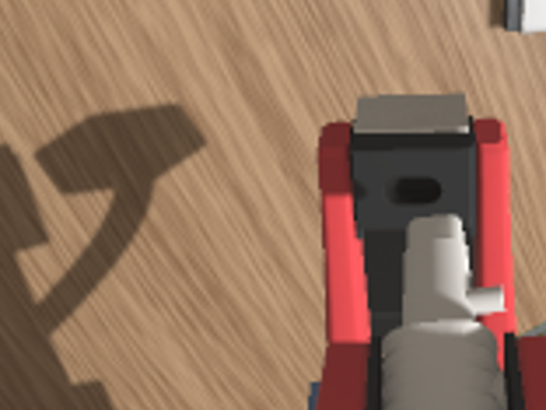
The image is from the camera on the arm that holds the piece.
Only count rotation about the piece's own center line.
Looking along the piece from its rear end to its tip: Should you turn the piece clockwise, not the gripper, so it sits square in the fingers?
yes
